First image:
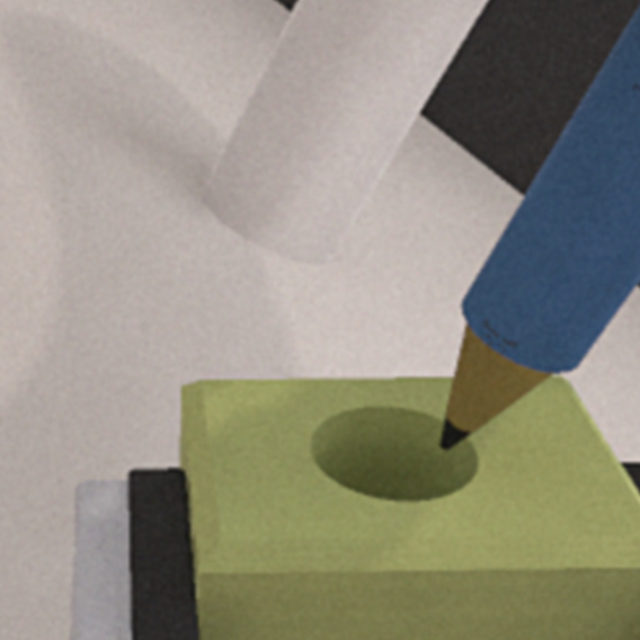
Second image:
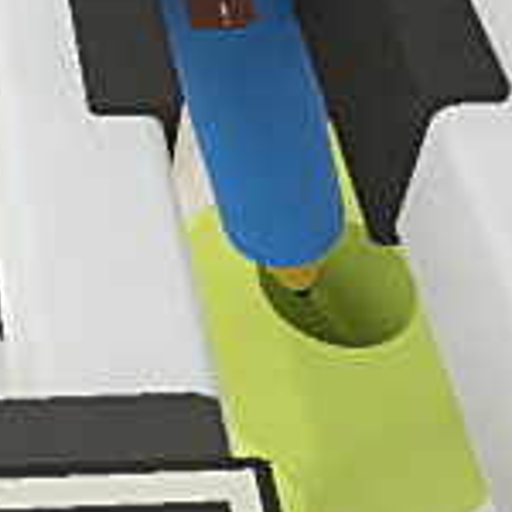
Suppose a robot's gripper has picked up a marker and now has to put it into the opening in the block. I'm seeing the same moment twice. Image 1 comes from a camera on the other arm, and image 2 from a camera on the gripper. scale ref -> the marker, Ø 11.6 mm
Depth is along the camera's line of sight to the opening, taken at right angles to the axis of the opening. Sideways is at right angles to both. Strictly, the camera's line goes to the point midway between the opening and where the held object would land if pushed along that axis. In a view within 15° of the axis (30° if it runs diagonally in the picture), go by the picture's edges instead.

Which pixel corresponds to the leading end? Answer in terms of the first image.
(444, 446)
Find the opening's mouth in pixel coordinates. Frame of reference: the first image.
(393, 451)
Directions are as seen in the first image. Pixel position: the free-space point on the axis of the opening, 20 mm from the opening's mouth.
(422, 263)
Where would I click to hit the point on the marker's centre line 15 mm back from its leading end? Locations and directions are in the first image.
(523, 326)
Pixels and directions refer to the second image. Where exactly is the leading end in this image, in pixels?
(302, 294)
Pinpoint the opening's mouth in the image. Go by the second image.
(336, 279)
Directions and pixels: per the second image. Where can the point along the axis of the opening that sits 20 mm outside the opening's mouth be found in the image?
(375, 148)
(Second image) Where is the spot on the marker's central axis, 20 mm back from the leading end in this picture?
(274, 181)
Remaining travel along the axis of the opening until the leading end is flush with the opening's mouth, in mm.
0.9 mm
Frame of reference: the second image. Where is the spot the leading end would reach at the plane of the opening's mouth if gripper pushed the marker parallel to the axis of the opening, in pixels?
(301, 299)
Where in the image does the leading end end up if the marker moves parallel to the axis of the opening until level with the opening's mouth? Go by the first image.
(443, 453)
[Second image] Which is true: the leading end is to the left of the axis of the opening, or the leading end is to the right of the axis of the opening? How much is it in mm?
2.6 mm left
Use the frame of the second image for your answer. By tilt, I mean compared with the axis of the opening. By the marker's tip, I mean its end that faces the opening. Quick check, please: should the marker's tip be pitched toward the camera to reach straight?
Yes
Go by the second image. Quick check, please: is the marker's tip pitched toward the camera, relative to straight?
No
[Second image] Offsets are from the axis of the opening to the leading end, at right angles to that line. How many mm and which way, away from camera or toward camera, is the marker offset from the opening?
4.0 mm toward the camera.
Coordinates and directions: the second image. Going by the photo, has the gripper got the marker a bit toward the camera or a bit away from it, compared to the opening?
A bit toward the camera, 4.0 mm.
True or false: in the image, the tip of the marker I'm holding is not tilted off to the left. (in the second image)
True
